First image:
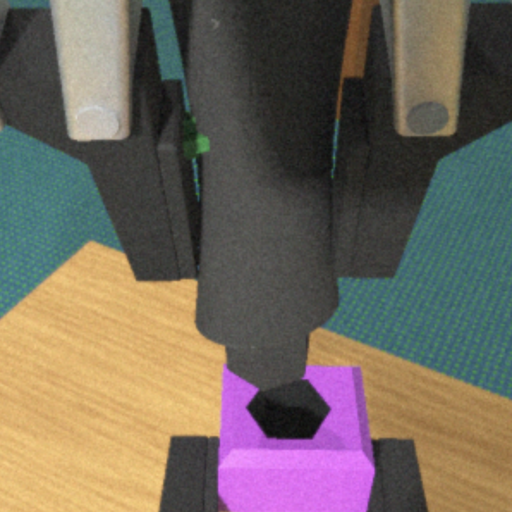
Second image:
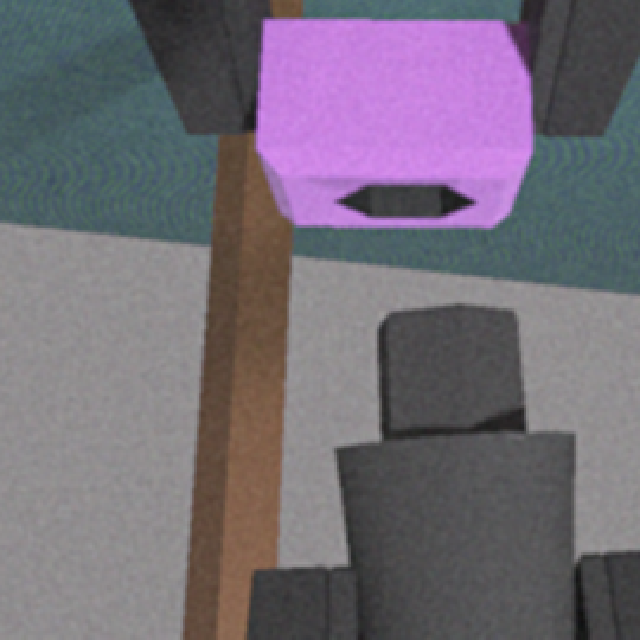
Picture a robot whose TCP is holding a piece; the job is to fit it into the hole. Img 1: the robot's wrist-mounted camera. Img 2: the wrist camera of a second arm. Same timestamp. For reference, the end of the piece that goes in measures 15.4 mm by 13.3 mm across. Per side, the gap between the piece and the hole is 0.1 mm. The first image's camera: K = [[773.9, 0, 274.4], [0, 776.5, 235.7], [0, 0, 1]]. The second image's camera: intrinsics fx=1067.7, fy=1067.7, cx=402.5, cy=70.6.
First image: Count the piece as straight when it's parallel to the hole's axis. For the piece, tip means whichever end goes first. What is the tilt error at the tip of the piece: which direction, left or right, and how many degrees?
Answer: Right, 3°

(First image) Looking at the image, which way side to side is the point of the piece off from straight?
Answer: Right

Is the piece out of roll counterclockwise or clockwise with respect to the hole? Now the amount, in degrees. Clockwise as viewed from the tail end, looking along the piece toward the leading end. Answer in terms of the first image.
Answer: 21 degrees counterclockwise

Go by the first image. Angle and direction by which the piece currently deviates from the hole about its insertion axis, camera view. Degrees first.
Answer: 21° counterclockwise

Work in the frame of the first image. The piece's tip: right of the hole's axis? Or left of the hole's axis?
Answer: Left

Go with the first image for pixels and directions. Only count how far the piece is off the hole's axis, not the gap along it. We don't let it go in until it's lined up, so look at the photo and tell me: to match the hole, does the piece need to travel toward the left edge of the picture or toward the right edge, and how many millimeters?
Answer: Toward the right edge, 4 mm
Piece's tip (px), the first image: (268, 358)
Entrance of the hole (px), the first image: (288, 408)
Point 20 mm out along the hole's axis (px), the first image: (295, 329)
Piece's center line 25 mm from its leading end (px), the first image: (267, 246)
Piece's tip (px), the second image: (445, 317)
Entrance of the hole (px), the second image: (406, 202)
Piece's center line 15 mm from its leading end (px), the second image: (454, 472)
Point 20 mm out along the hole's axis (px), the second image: (405, 398)
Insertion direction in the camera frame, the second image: [0.01, -0.92, 0.39]
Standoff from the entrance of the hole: 12 mm
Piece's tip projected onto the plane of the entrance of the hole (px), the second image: (444, 205)
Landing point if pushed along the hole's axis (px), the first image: (265, 403)

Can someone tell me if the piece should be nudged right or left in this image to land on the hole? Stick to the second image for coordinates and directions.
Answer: It should be nudged left.

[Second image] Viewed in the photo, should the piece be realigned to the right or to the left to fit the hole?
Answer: Left
